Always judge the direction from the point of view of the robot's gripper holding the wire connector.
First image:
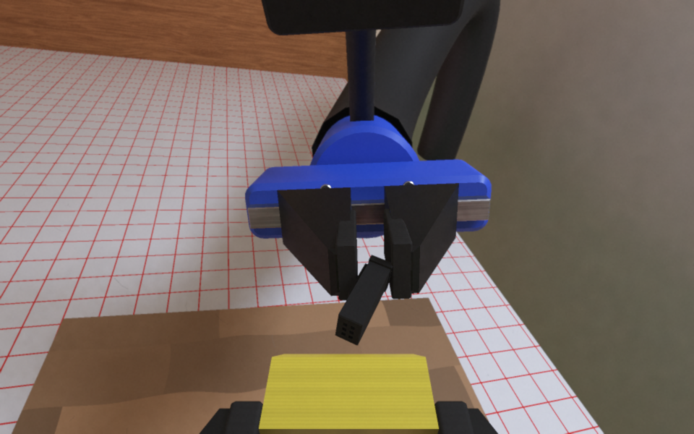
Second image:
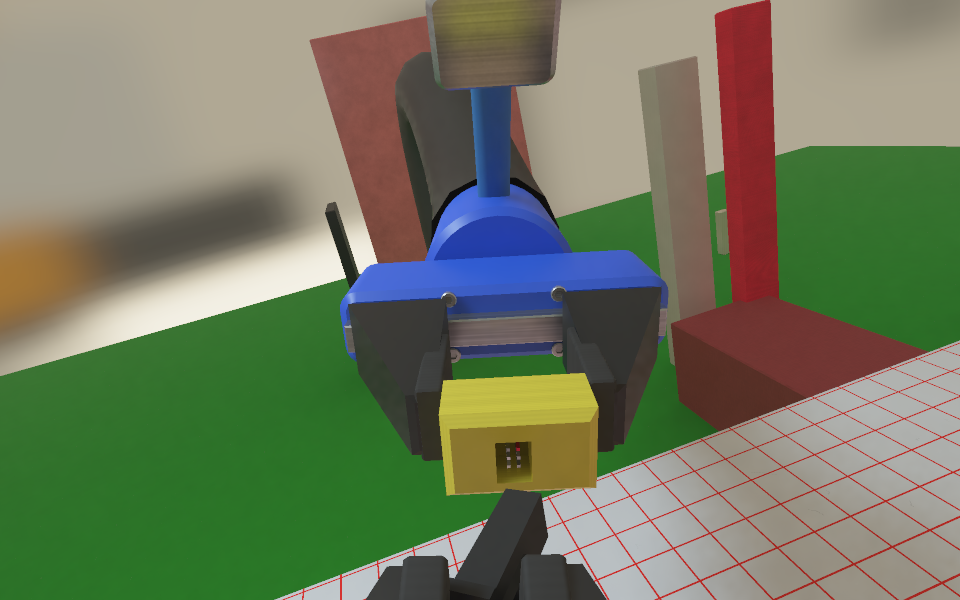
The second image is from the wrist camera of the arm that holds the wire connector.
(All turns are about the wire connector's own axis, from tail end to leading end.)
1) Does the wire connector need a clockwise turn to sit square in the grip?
Yes
